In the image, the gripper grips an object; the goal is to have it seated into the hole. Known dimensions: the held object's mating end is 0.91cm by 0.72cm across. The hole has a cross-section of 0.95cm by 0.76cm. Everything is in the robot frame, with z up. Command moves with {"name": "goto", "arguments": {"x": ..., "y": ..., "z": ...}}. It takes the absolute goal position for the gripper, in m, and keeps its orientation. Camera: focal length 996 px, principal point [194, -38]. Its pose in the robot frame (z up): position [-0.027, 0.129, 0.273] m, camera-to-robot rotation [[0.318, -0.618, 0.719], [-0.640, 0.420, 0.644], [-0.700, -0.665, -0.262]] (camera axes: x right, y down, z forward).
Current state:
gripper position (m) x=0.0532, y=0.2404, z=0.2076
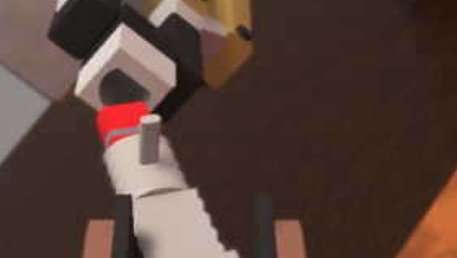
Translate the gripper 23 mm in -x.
{"name": "goto", "arguments": {"x": 0.0302, "y": 0.2404, "z": 0.2076}}
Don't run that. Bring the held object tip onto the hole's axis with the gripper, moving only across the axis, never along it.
{"name": "goto", "arguments": {"x": 0.0532, "y": 0.2403, "z": 0.2077}}
